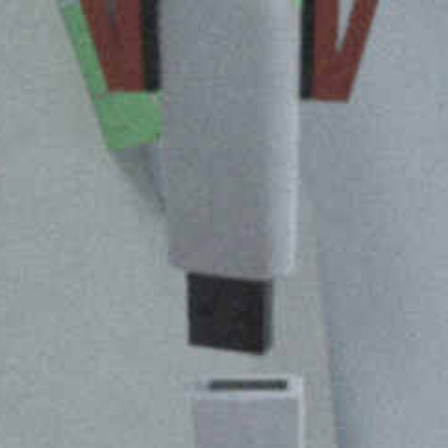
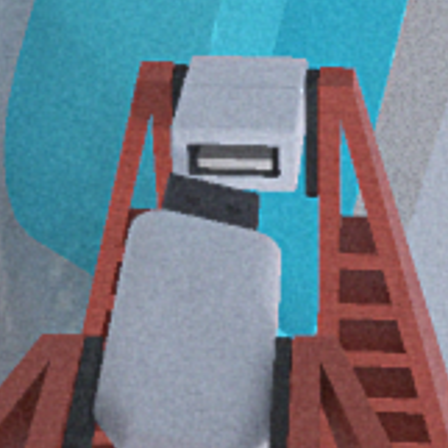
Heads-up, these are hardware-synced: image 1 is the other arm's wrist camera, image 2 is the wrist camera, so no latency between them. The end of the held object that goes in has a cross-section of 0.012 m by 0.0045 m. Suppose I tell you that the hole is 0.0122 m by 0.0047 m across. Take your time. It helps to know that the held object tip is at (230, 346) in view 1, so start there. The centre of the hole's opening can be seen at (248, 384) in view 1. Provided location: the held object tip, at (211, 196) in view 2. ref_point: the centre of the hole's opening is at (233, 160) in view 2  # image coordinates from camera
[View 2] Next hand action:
Swing the held object's tail end 3 deg to the left, pivoting on its leading end. Turn it 15 deg anticlockwise, as seen from its tail end. Shift the held object 1.8 mm to the right and 2.2 mm nearer to the camera. Then slide it straight in.
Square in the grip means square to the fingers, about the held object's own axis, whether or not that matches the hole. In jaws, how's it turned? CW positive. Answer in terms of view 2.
+15°
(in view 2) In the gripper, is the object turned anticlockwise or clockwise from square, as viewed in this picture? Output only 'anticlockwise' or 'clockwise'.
clockwise
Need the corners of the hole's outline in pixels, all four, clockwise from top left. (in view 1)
(210, 379), (288, 379), (287, 390), (206, 390)
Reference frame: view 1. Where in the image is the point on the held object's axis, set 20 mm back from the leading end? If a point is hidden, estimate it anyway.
(229, 213)
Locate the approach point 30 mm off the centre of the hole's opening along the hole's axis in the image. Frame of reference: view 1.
(239, 187)
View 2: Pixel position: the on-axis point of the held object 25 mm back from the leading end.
(197, 306)
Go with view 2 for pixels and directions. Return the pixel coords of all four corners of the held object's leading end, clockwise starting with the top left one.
(169, 171), (261, 192), (252, 222), (162, 200)
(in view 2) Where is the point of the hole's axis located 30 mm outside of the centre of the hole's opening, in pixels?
(208, 280)
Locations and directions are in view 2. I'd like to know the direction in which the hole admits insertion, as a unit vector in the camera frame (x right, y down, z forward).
[0.05, -0.55, 0.83]
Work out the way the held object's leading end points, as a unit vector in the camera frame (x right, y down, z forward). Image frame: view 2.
[0.00, -0.57, 0.82]
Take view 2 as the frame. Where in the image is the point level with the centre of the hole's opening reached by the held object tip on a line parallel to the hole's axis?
(217, 171)
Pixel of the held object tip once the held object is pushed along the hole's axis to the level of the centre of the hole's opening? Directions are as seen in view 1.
(232, 389)
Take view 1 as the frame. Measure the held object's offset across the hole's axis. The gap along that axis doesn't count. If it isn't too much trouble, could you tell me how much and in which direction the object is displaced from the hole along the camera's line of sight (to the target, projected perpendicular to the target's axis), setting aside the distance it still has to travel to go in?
1.5 mm toward the camera
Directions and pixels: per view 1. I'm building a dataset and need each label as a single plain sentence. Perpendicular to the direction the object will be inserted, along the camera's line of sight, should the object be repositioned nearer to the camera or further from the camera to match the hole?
It should be repositioned further from the camera.
